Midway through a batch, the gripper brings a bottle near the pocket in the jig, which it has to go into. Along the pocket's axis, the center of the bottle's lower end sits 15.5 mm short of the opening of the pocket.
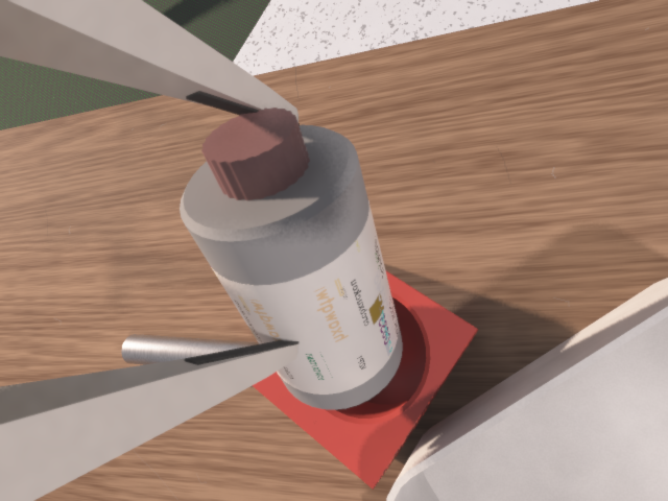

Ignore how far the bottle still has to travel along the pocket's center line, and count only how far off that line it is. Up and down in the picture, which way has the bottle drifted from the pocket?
Up
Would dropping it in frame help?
Yes
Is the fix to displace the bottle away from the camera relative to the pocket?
No
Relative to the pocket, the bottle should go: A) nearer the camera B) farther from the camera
A
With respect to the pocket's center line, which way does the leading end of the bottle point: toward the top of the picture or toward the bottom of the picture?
Down
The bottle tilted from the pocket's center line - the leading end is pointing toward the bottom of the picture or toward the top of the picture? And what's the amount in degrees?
34° down
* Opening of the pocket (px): (360, 352)
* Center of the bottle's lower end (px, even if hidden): (340, 352)
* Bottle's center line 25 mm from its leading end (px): (325, 316)
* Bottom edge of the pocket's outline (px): (370, 419)
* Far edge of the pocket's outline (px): (302, 360)
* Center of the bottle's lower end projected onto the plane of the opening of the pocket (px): (350, 351)
